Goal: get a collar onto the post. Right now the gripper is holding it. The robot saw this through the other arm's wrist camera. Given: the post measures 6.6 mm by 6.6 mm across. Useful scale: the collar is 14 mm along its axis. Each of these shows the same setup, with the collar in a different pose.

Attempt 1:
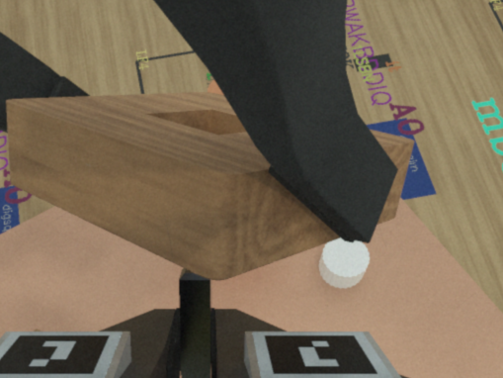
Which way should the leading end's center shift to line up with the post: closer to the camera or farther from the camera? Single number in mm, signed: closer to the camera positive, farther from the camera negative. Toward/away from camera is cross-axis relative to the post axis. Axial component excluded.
-13.9
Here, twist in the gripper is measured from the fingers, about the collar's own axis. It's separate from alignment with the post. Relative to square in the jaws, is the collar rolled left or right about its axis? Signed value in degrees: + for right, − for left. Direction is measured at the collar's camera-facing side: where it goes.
0
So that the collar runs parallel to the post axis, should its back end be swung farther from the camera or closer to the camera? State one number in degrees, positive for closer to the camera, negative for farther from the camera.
-5
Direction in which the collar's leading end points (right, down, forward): [-0.10, 0.88, 0.45]

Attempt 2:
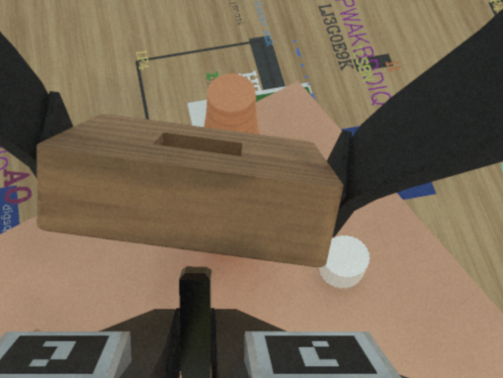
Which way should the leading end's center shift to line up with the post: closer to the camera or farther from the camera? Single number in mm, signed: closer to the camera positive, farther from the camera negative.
+2.1
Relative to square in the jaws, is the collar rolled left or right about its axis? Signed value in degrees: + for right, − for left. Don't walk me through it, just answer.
0
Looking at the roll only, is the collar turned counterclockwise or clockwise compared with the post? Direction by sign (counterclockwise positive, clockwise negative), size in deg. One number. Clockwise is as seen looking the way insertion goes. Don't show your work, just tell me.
0
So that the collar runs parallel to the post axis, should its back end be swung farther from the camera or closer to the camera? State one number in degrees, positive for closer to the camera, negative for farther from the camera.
-2
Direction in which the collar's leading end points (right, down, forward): [-0.12, 0.91, 0.41]

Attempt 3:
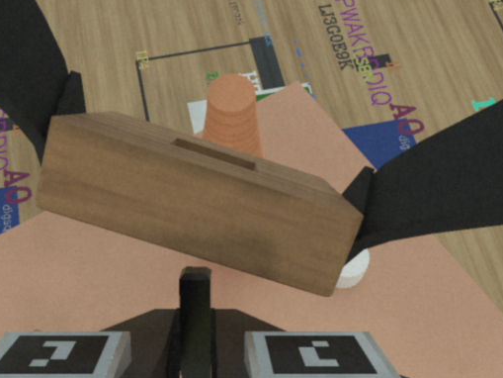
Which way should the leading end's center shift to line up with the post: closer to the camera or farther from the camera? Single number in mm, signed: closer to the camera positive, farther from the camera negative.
-4.4
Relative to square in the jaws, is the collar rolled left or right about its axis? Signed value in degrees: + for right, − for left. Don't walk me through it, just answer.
0
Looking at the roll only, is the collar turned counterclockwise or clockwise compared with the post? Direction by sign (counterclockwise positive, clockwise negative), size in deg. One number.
0
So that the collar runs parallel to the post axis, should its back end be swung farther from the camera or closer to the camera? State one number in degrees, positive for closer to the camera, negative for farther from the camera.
+2
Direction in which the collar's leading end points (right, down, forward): [-0.29, 0.90, 0.33]

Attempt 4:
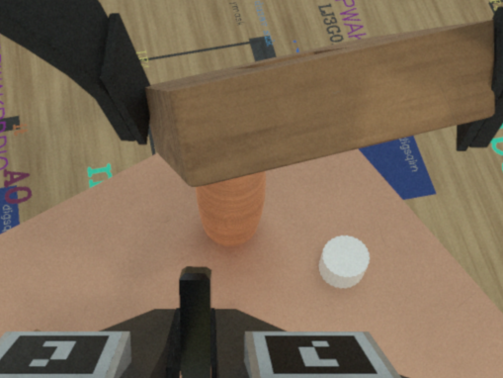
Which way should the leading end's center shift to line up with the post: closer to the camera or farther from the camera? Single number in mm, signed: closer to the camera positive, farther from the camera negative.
-1.1
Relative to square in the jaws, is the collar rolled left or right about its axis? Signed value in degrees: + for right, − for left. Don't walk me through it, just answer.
+21
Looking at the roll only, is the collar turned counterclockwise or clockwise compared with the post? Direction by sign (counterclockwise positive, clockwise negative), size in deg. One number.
+14
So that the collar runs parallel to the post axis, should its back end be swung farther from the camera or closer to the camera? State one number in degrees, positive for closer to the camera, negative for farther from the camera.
-1
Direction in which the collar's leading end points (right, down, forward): [0.20, 0.90, 0.39]
